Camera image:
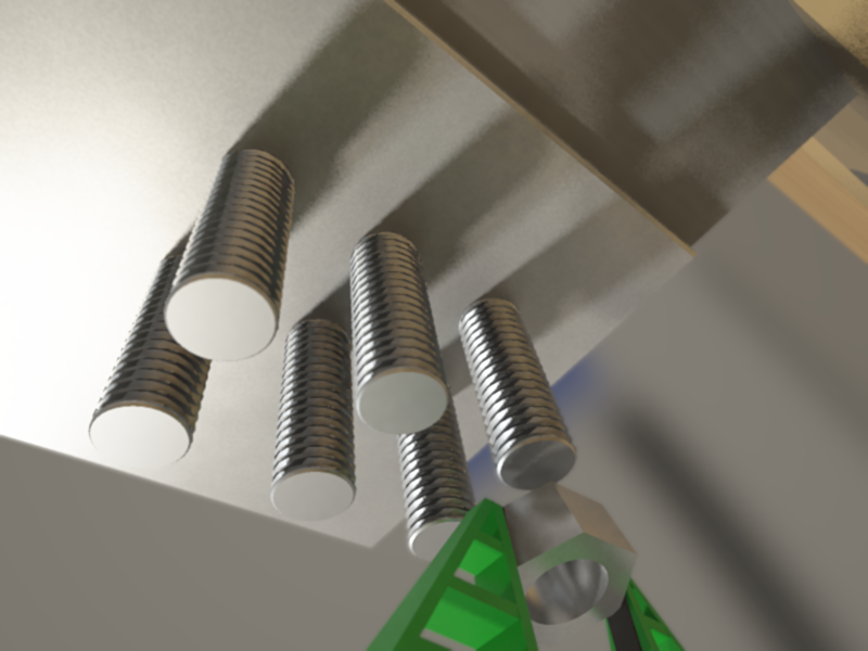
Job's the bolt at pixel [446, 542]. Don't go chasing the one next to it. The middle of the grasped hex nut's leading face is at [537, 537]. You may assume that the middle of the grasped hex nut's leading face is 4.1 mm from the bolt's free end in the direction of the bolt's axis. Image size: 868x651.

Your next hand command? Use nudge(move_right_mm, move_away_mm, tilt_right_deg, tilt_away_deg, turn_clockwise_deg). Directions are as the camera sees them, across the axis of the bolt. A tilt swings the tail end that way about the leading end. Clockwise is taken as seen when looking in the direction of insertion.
nudge(-18.4, 1.1, -9, 9, 0)

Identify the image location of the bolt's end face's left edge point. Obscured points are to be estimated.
[412, 550]

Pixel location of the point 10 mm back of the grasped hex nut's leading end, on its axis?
[558, 577]

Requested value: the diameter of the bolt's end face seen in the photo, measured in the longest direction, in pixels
69 px

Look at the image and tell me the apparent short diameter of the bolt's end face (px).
39 px

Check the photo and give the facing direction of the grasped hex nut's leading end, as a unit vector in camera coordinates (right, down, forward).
[-0.25, -0.44, 0.86]

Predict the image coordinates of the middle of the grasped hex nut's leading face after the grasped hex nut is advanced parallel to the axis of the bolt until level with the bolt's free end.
[531, 520]

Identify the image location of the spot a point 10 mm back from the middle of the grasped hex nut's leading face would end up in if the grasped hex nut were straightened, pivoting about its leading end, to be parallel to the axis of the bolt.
[551, 584]

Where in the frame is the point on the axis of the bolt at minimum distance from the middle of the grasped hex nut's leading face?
[449, 560]
